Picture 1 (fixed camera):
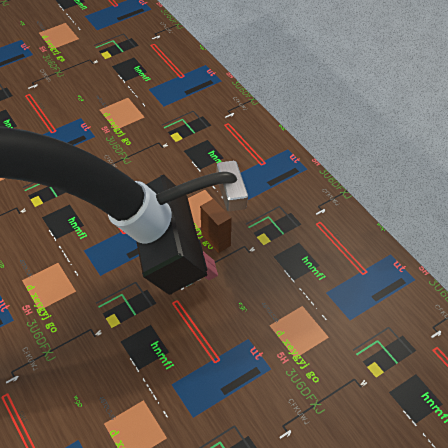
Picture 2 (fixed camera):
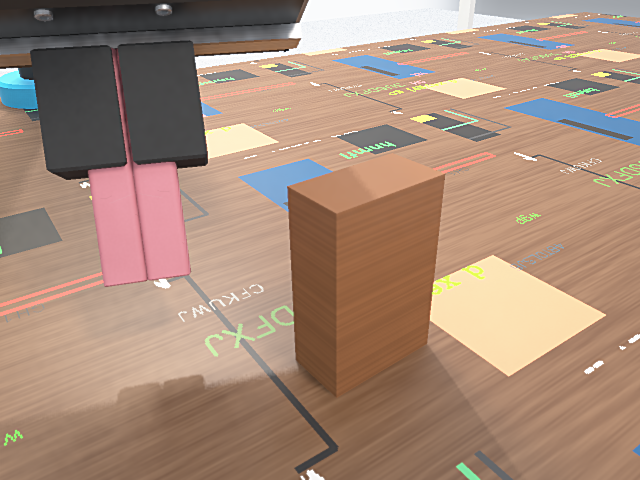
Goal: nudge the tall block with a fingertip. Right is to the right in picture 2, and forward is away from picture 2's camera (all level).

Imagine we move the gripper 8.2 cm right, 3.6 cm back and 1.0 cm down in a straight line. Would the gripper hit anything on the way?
Yes.
